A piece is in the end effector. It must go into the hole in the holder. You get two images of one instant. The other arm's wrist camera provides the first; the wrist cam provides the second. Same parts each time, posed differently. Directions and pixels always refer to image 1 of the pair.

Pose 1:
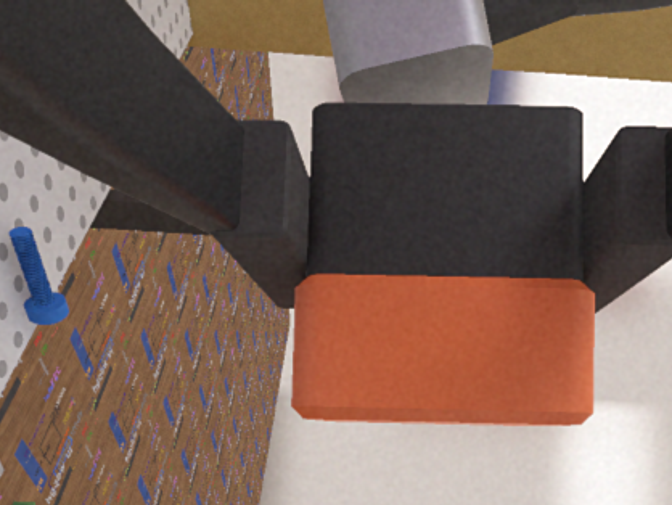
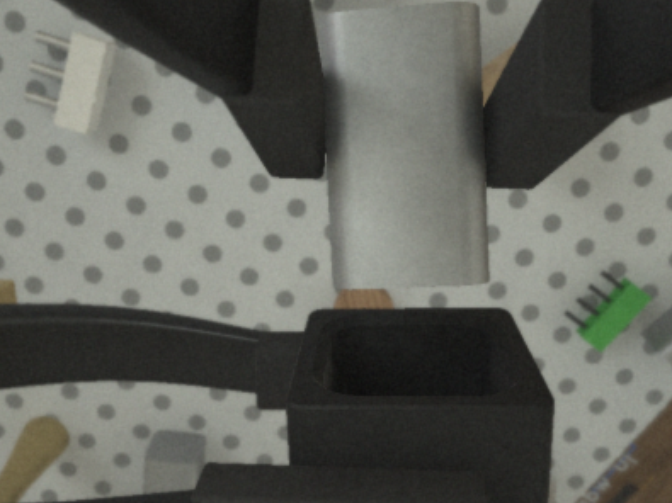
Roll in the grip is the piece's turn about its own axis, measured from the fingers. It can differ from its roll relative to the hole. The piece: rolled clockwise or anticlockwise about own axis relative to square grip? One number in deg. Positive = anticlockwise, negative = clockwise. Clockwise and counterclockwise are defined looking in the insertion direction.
-5
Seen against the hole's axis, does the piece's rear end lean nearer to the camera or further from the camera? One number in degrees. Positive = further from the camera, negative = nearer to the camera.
-2
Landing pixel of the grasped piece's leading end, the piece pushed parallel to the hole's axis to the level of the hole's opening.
x=416, y=160
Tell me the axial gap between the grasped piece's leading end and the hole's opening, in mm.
11.2

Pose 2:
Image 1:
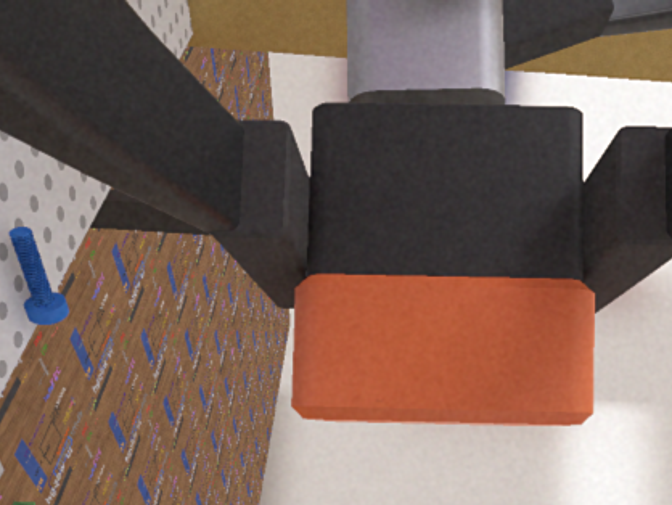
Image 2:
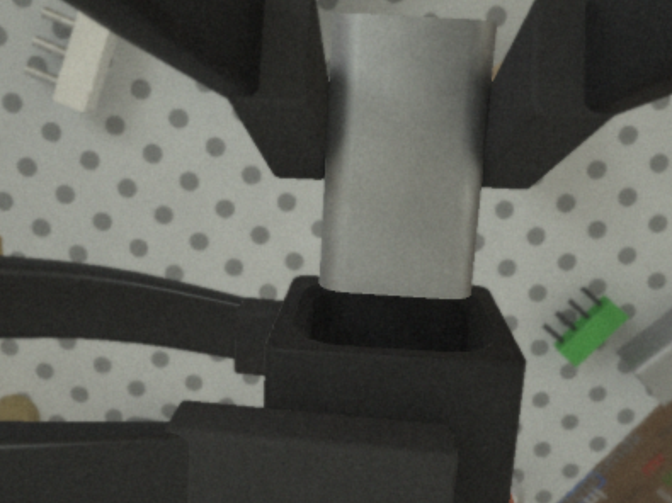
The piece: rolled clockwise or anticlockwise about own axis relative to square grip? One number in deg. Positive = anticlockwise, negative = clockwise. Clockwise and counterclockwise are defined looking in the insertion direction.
0
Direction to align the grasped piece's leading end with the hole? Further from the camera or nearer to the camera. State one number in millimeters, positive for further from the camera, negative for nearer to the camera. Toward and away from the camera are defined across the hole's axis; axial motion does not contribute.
0.2
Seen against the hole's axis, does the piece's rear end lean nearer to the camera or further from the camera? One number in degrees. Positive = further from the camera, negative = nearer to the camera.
0
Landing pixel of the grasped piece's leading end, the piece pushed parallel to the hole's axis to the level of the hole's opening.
x=424, y=160
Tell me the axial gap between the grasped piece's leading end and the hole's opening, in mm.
5.6

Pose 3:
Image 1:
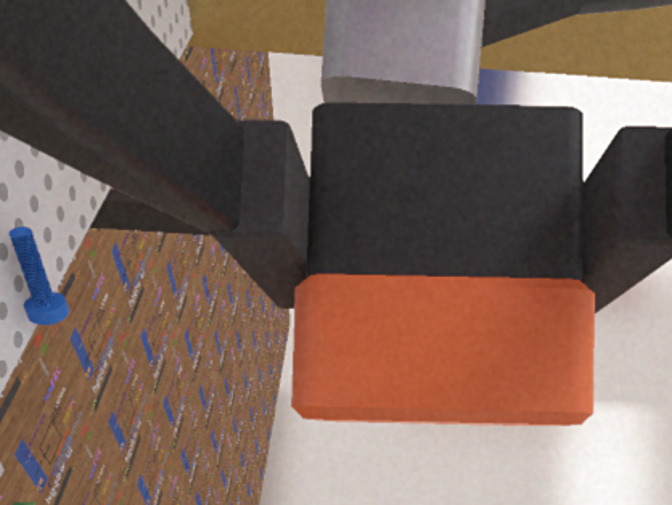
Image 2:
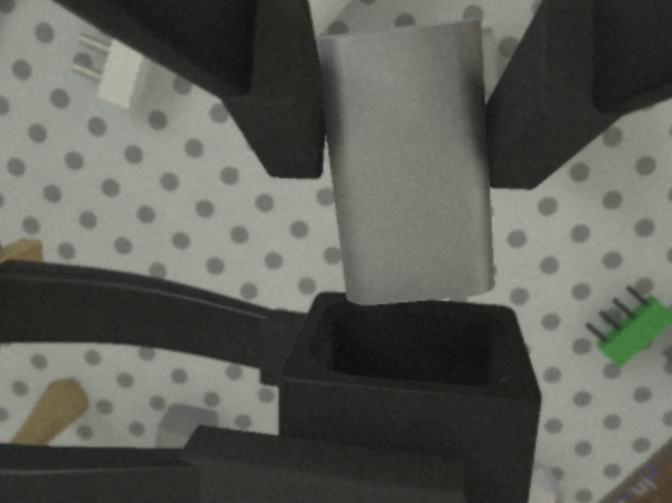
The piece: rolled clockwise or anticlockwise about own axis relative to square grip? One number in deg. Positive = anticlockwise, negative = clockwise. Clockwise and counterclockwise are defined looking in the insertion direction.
0
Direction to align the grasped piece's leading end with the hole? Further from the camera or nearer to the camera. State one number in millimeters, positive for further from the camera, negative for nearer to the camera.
-0.2
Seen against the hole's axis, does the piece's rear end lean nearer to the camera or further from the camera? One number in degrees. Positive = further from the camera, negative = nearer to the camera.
-9
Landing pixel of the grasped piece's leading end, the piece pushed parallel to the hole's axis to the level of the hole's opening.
x=395, y=160
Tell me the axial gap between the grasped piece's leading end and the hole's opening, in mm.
8.9

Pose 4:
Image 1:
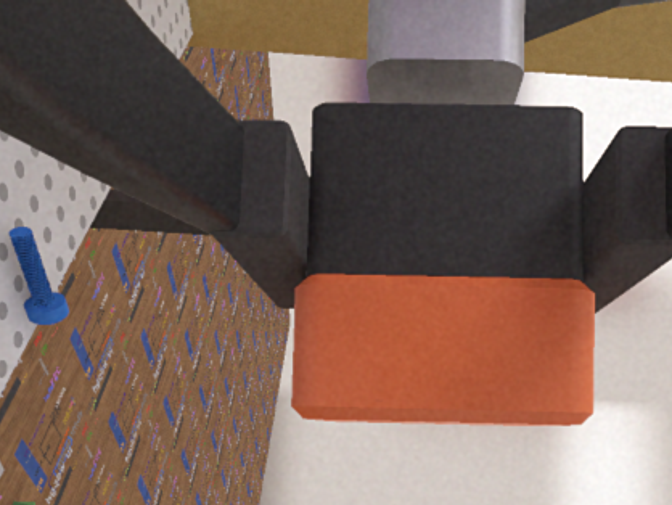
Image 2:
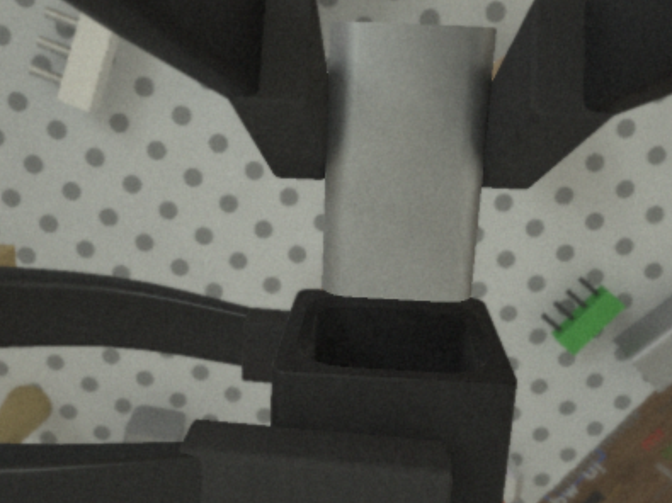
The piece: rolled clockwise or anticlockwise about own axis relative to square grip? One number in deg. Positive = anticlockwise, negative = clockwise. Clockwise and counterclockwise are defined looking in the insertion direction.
0
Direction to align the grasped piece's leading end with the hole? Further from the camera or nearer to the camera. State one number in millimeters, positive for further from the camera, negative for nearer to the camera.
0.0
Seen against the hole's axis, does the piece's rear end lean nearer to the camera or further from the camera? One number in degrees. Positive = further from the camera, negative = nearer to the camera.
0
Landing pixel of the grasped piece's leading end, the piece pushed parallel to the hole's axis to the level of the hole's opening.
x=441, y=160
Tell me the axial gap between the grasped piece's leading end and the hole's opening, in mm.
10.4
